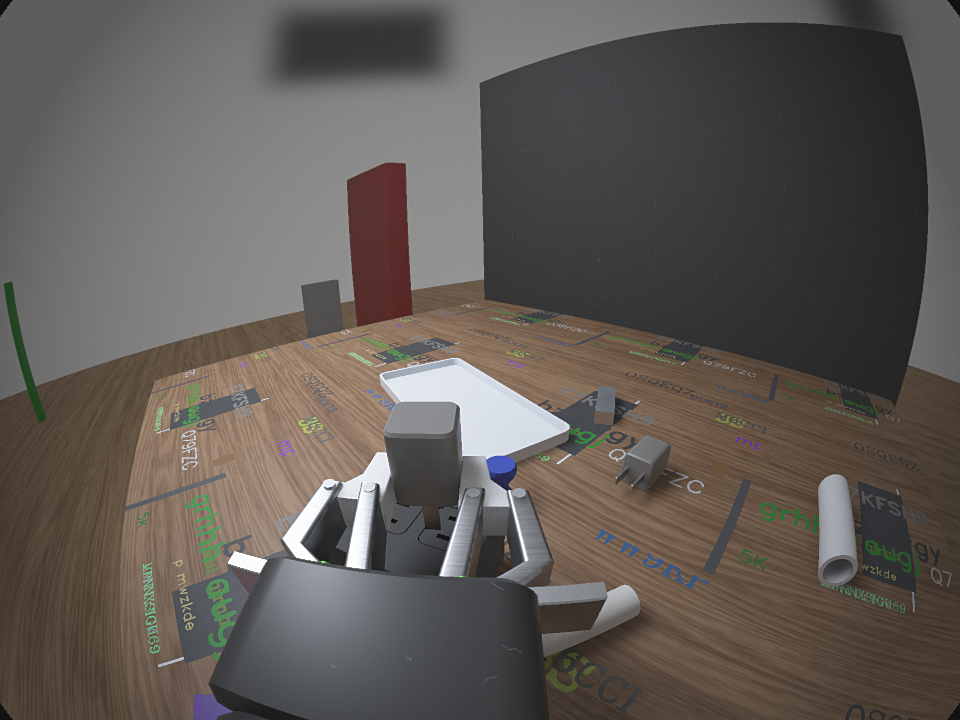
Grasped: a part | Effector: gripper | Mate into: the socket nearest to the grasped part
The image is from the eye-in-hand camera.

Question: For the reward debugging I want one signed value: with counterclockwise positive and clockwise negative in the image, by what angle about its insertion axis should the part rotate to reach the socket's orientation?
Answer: -20°
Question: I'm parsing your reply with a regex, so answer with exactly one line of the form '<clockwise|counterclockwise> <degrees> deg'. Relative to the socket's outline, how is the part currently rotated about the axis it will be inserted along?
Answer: counterclockwise 20 deg
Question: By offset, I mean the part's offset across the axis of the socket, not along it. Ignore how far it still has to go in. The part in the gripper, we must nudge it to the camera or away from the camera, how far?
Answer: Away from the camera, 4 mm.
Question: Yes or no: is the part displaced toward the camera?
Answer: Yes
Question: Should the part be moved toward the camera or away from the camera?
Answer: away from the camera
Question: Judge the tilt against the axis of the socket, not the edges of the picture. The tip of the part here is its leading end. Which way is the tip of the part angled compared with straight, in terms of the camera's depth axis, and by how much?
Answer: Away from the camera, 2°
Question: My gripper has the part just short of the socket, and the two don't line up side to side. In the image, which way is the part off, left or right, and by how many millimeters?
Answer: Left, 6 mm
